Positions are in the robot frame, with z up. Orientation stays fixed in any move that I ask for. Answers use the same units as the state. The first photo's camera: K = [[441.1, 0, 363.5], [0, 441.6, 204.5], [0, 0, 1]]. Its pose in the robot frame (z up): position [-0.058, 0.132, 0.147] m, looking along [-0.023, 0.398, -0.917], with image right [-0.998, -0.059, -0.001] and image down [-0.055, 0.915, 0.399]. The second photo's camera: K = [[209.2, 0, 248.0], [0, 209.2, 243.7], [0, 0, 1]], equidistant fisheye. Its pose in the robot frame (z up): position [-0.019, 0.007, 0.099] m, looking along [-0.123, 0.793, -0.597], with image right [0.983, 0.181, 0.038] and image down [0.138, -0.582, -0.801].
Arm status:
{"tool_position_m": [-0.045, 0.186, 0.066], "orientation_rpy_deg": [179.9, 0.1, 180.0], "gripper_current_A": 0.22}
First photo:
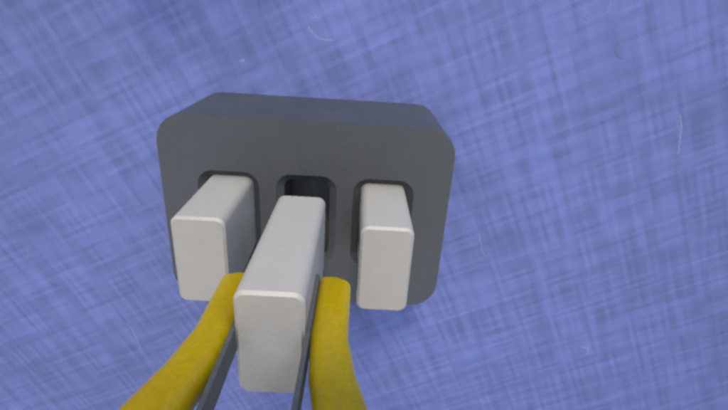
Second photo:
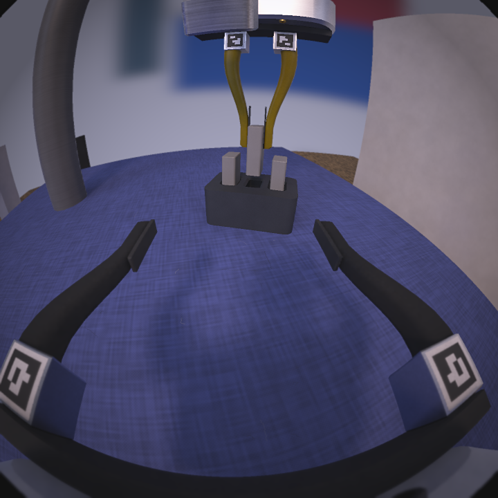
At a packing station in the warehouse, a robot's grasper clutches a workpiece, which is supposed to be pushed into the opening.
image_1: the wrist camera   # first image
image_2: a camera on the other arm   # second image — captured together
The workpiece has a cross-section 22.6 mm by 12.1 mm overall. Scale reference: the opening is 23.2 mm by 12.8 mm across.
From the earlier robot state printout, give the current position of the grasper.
[-0.045, 0.186, 0.066]
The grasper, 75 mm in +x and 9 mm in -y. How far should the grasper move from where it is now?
[0.075, -0.009, 0.000]
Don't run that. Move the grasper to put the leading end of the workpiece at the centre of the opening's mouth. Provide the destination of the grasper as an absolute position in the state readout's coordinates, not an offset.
[-0.045, 0.186, 0.057]
